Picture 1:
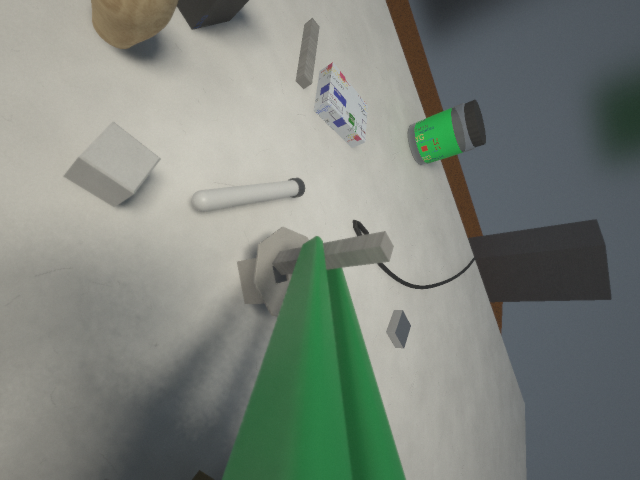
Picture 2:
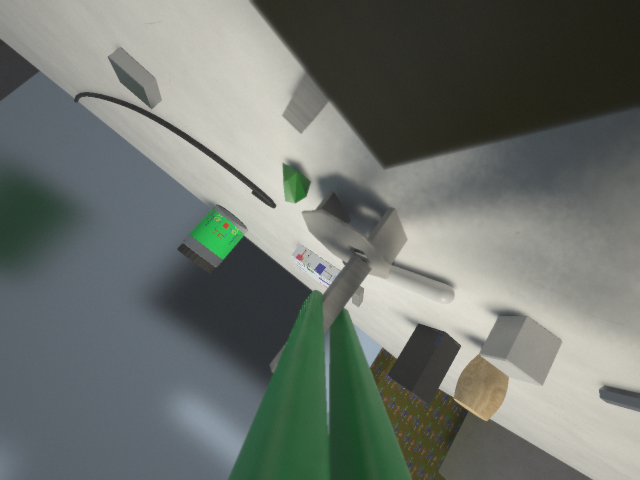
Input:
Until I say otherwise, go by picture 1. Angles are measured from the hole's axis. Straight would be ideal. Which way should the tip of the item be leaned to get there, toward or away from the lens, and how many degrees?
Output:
Away from the lens, 2°

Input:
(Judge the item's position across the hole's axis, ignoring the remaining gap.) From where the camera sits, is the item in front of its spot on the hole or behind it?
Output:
in front

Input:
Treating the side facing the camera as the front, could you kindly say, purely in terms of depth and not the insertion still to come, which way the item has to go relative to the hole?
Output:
Toward the back

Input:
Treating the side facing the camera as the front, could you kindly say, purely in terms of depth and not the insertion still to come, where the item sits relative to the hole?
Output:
In front of it

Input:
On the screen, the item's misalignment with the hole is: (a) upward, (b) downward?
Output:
(a) upward

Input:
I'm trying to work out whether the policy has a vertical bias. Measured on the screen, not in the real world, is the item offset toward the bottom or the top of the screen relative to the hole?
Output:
Top
